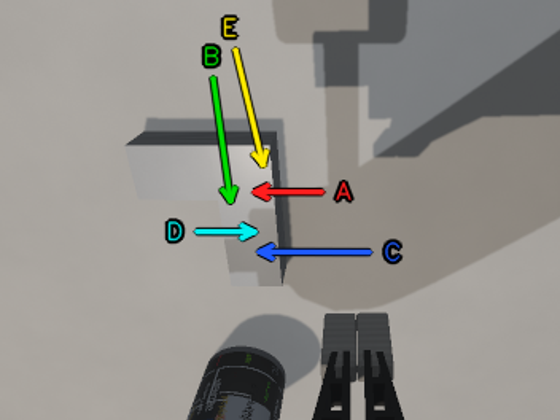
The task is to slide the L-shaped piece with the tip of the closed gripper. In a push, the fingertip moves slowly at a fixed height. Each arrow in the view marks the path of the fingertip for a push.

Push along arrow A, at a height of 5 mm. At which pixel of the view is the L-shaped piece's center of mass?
(230, 197)

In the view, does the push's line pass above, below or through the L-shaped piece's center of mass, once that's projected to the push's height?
Through it

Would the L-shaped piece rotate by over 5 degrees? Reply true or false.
false
